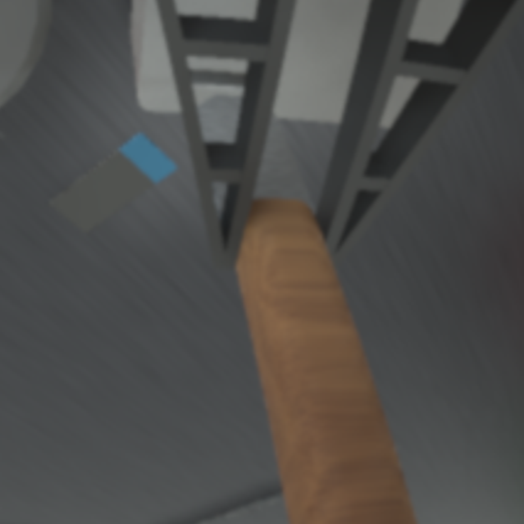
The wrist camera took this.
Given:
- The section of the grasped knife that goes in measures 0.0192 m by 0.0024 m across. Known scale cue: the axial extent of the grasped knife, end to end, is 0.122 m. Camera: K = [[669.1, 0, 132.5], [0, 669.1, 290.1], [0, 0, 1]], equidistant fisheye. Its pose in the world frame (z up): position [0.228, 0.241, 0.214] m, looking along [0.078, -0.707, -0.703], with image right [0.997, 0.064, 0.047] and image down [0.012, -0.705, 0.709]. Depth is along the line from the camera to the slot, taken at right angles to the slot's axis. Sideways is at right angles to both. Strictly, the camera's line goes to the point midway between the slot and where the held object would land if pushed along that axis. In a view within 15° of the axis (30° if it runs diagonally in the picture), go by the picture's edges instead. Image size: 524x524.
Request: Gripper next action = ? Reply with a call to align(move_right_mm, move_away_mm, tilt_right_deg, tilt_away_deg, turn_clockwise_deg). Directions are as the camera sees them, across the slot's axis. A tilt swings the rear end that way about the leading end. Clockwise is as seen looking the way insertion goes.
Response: align(0.5, 0.2, 0, 0, 0)
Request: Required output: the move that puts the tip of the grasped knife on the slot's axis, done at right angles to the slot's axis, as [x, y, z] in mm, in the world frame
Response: [0.5, 0.0, 0.0]
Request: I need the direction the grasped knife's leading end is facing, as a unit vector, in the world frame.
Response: [0.00, 0.00, -1.00]
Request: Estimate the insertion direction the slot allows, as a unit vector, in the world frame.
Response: [0.00, 0.00, -1.00]
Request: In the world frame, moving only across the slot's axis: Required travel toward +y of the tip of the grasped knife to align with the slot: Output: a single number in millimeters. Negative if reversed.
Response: 0
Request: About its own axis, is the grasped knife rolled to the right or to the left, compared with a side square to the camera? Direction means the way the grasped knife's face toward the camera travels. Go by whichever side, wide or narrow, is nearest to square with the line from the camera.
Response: Right
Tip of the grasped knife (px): (228, 97)
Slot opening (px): (224, 79)
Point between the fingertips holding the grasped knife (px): (272, 257)
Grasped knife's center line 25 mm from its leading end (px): (247, 153)
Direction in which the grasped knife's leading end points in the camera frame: [-0.05, -0.71, 0.70]
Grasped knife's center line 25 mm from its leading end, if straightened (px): (247, 153)
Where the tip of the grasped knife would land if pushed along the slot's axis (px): (222, 79)
